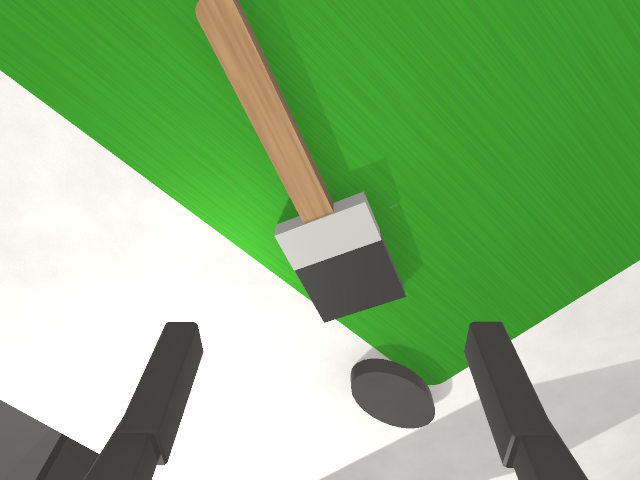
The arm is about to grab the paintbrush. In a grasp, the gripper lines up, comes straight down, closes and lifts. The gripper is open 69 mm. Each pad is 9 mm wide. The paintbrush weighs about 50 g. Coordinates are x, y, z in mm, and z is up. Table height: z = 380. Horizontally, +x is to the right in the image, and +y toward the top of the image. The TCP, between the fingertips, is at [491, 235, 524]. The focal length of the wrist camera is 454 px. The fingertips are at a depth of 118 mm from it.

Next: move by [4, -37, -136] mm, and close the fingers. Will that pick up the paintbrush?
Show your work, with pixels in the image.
Open fingertips: [275, 216] and [399, 215]
Their height above the table: 8 mm
Way in: clear.
The fingers overlap it by 5 mm from their tips.
Width at the pads: 43 mm
Once gripped, the pads press on it about 20° from head-on.
Weight: about 50 g
Center of mass: [318, 212], 7 mm horizontally from the middle of where it's gripped
The pads can hold that.
Answer: Yes.
